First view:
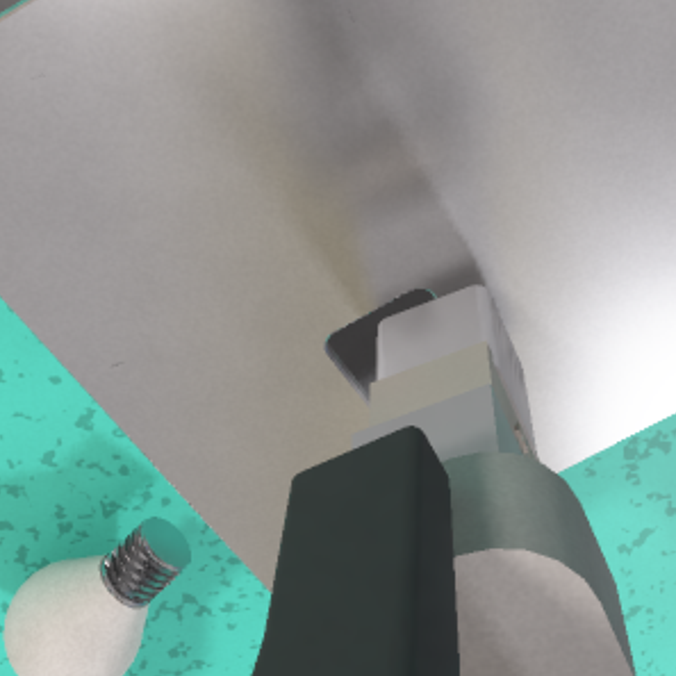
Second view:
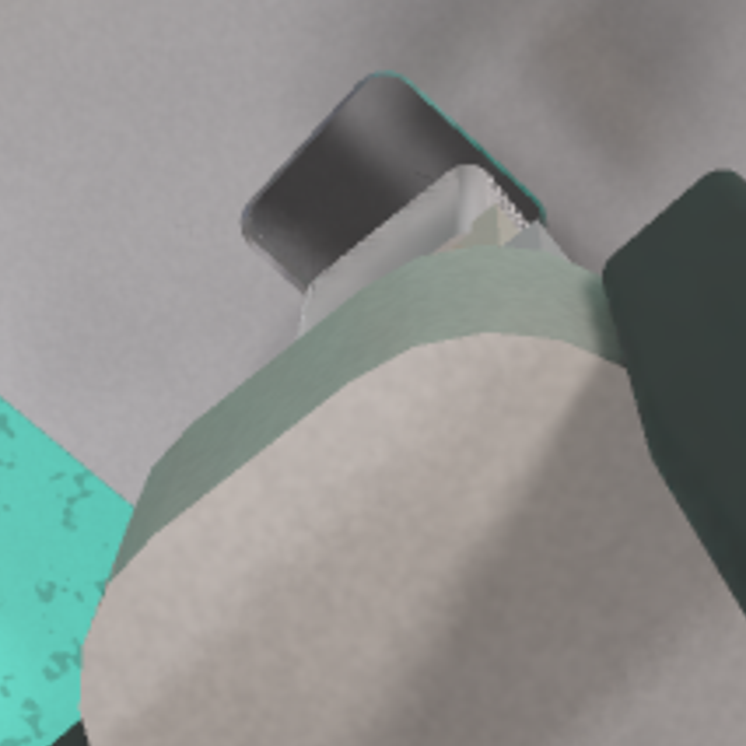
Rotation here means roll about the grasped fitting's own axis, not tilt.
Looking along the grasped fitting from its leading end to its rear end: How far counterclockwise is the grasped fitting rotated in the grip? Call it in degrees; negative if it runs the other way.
3

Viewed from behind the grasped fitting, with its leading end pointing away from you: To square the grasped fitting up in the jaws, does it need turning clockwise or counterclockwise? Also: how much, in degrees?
3° counterclockwise
